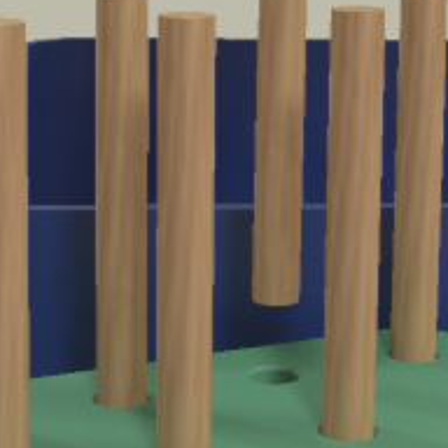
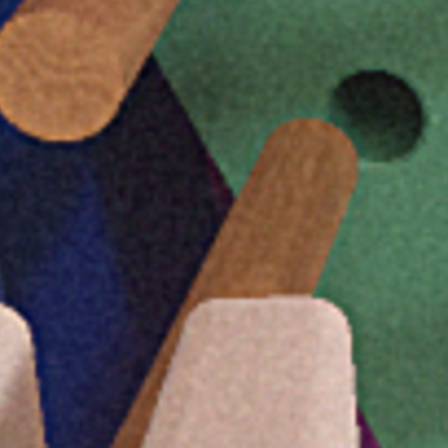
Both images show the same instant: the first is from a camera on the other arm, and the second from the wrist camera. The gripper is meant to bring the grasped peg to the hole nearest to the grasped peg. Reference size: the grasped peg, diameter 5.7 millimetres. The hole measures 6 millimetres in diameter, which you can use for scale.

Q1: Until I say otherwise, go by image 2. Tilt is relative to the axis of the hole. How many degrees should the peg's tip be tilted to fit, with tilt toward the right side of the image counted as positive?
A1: -2°
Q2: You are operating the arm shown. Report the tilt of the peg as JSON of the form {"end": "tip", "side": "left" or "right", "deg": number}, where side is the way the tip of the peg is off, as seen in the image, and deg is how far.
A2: {"end": "tip", "side": "right", "deg": 2}
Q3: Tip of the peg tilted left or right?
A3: Right
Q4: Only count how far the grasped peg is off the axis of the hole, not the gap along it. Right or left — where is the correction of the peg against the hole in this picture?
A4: Right
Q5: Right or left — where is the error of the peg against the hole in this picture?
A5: Left
